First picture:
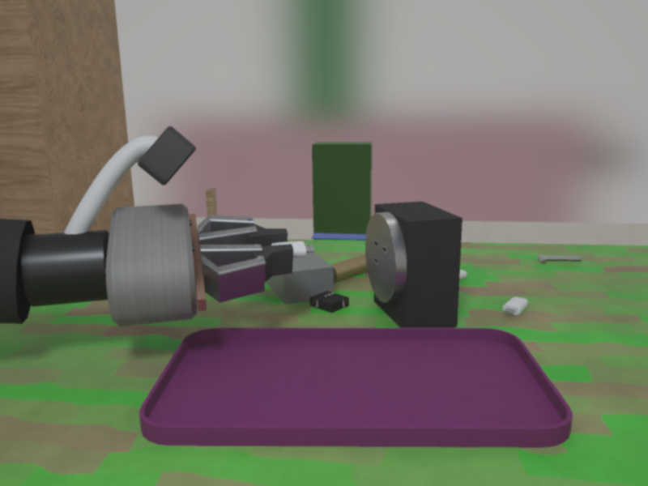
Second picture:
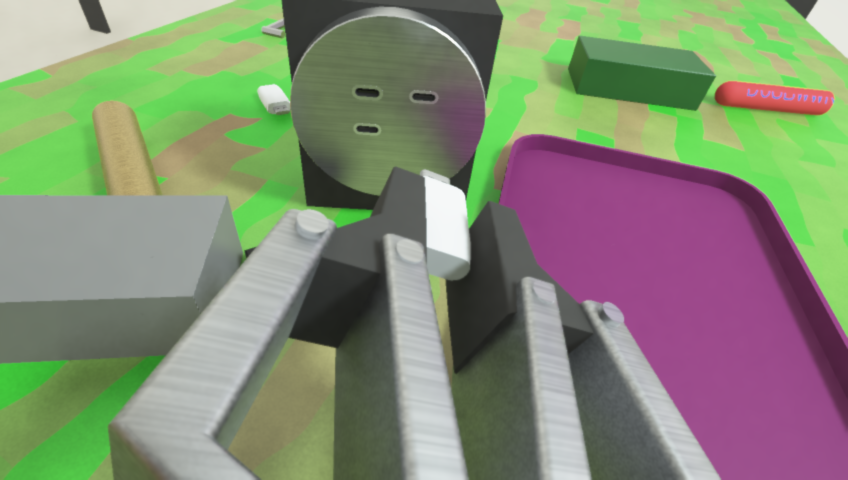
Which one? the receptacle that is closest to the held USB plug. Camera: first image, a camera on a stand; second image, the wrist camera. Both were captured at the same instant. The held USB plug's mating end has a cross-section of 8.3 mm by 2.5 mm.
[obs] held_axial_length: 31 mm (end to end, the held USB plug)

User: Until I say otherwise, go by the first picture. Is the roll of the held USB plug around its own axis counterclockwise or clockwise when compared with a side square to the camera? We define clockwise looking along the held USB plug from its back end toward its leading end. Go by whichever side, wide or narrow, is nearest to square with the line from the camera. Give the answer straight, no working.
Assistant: clockwise
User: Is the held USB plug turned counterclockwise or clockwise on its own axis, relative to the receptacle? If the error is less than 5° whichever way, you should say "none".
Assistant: clockwise
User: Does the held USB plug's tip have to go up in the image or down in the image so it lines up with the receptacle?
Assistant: down
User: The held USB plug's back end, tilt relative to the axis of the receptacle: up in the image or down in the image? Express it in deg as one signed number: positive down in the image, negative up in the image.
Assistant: -1
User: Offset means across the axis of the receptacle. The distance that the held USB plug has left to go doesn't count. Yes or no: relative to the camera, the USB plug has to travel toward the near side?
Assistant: No
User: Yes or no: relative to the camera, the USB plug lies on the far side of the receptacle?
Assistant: No
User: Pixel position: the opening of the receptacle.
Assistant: (384, 249)
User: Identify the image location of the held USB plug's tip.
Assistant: (313, 248)
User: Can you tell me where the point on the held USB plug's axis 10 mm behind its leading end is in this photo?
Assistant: (300, 249)
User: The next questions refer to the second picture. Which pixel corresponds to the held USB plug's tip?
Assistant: (435, 177)
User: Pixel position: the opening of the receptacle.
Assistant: (423, 97)
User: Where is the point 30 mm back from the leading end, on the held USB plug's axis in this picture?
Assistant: (438, 259)
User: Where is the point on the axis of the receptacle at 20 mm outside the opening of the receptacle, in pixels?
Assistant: (424, 123)
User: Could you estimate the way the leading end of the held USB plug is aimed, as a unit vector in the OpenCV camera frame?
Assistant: [0.00, -0.68, 0.74]
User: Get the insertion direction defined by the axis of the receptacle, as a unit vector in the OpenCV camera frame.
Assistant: [-0.02, -0.69, 0.73]
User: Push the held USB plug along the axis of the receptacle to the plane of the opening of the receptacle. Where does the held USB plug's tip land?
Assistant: (428, 81)
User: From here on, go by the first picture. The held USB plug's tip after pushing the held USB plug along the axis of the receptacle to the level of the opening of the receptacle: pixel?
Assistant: (385, 242)
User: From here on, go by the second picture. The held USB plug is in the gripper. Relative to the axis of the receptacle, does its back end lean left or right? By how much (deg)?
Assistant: left, 1°
